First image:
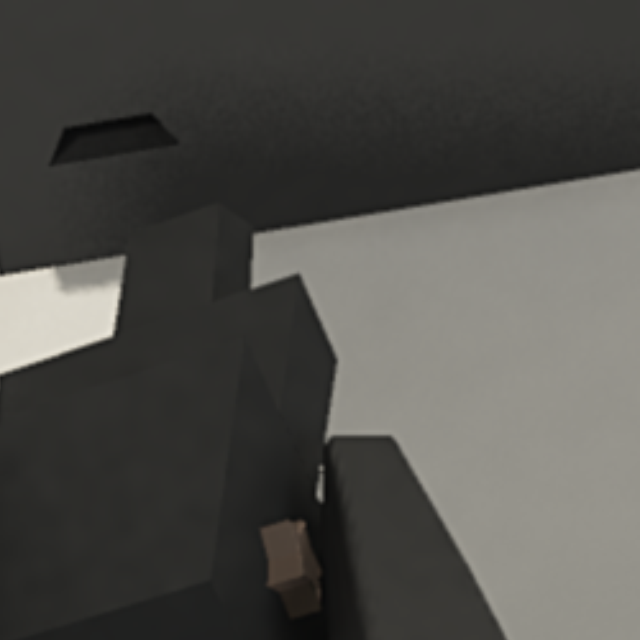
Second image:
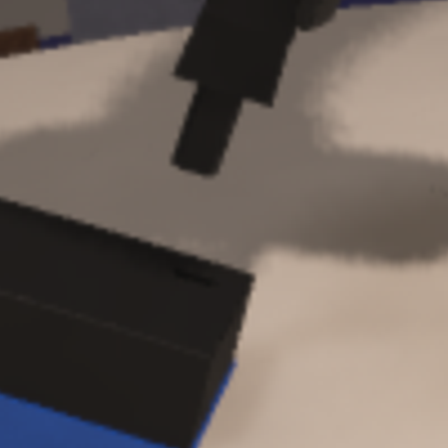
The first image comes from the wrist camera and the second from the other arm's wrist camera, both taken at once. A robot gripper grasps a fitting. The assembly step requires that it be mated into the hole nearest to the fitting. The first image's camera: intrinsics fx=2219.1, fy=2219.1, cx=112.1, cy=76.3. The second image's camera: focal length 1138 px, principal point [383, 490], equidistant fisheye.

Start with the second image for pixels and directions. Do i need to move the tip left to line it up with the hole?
No
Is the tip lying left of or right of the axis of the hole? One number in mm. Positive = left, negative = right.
+4.9
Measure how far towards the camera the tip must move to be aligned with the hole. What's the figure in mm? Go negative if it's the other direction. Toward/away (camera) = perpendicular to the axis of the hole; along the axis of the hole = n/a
+0.4
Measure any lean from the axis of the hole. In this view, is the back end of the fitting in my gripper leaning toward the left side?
No
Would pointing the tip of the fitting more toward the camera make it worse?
Yes
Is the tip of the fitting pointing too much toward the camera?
Yes
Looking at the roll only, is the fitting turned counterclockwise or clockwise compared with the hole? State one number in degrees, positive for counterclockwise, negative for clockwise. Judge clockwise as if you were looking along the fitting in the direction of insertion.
+13
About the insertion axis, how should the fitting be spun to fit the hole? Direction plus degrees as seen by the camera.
CW 13°
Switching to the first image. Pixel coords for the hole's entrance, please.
[111, 137]
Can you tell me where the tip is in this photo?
[181, 232]
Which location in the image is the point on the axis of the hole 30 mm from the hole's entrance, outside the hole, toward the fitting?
[103, 307]
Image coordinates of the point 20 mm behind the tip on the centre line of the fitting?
[162, 398]
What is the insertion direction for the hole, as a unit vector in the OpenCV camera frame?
[0.01, -0.31, 0.95]
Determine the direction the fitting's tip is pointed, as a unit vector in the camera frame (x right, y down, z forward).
[0.08, -0.39, 0.92]
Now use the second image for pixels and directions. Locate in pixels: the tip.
[193, 171]
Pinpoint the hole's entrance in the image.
[194, 278]
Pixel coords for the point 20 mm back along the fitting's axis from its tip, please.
[229, 70]
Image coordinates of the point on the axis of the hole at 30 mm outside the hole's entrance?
[230, 134]
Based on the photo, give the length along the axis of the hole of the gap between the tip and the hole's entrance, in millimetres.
21.2
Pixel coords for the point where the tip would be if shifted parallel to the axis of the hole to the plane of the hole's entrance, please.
[169, 271]
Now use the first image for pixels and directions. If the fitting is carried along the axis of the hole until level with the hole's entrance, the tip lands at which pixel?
[176, 121]
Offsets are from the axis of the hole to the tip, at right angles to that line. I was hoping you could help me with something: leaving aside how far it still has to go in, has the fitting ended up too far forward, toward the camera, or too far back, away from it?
forward
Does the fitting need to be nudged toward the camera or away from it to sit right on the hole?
Away from it
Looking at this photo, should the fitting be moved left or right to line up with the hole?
It should be moved left.
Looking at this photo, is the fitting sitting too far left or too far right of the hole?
It's sitting too far right.
